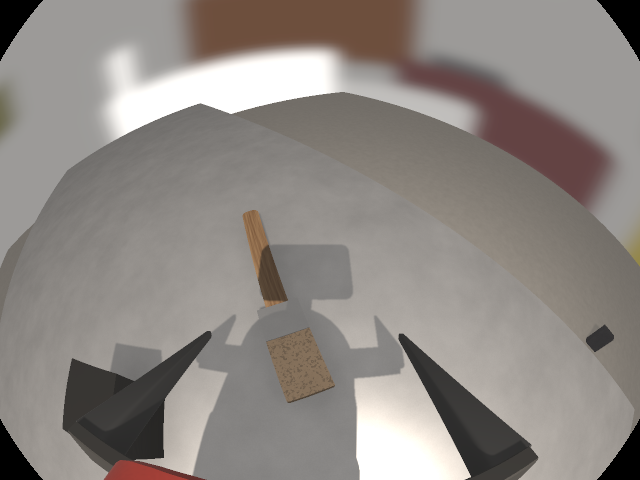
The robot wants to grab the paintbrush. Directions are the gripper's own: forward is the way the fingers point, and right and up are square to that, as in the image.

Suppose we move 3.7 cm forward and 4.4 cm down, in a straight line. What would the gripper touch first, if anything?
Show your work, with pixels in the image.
Path of the gripper's tip: (302, 340) to (308, 363)
Height above the table: 5.0 cm to -0.8 cm
After 4.9 cm, a finger hits the table at (380, 359).
Answer: The table

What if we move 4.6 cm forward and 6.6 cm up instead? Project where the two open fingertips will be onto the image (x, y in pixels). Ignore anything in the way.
(231, 213) and (381, 211)

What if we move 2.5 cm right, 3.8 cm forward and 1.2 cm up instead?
(266, 293) and (416, 289)

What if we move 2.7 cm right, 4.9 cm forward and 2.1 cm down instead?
(275, 329) and (409, 325)

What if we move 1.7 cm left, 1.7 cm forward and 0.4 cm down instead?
(200, 325) and (362, 331)

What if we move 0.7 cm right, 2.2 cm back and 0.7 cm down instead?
(209, 368) and (424, 368)

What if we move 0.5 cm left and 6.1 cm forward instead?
(237, 296) and (367, 297)

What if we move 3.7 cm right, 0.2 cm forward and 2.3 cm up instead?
(270, 298) and (459, 290)

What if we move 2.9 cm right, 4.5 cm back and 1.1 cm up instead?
(228, 374) and (497, 352)
